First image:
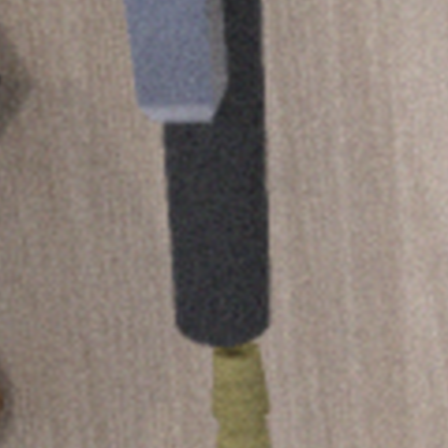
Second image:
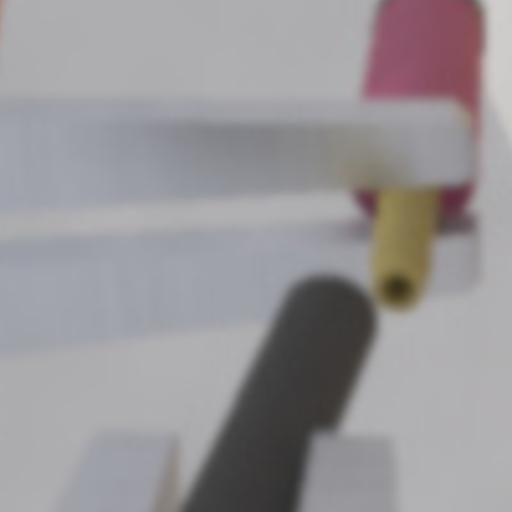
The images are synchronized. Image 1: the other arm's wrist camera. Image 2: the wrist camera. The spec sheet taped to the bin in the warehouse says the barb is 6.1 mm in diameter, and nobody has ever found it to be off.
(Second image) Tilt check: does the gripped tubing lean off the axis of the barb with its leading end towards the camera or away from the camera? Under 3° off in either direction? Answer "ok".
towards

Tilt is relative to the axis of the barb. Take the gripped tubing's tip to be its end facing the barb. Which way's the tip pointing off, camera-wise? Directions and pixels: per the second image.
Toward the camera.

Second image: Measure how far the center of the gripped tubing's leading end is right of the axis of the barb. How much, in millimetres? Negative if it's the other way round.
-5.7

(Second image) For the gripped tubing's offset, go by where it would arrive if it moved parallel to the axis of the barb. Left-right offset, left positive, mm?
5.7 mm

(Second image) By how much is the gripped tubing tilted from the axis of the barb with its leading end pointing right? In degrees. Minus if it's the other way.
+7

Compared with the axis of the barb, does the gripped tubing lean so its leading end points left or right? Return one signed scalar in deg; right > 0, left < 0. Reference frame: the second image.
+7

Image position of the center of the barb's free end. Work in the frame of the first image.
(236, 350)

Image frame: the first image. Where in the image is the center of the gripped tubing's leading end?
(223, 322)

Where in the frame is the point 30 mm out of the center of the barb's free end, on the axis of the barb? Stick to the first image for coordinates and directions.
(214, 62)

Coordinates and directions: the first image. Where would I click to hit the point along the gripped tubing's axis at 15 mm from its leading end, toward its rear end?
(217, 185)

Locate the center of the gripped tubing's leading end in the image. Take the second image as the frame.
(330, 317)

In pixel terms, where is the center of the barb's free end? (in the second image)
(397, 289)

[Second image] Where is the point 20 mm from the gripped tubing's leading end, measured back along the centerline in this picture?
(281, 427)

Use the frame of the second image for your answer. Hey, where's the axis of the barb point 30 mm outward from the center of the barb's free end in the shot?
(379, 439)

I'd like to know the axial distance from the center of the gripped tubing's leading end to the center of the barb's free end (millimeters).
6.0

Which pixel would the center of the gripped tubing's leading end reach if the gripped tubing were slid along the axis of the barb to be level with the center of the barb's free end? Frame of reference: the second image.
(335, 290)

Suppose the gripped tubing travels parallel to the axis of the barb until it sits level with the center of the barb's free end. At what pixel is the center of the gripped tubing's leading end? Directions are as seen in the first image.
(228, 376)
